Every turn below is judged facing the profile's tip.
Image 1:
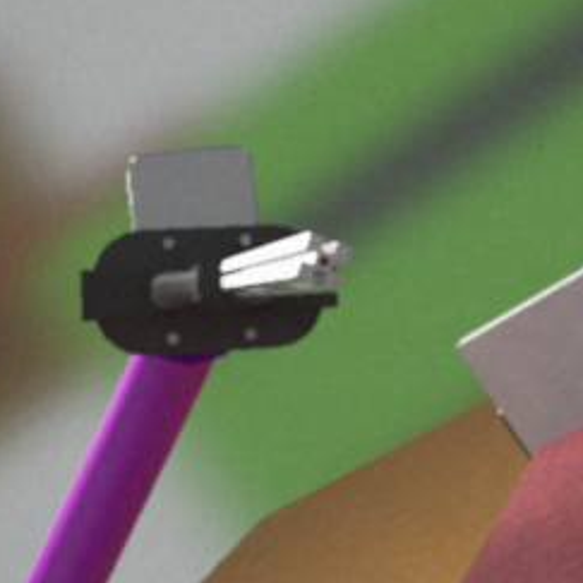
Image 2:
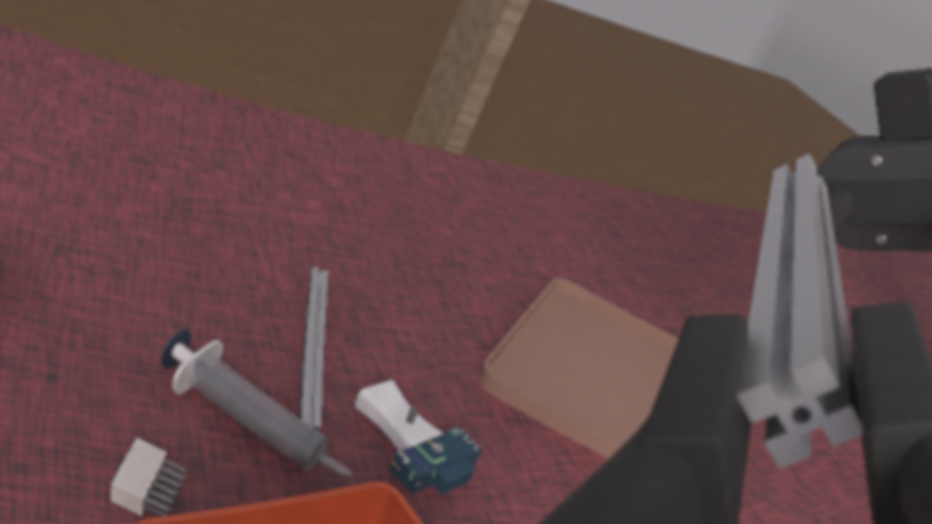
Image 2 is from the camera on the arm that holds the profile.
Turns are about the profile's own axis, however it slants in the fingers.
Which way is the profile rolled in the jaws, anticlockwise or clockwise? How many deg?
Clockwise, 22°
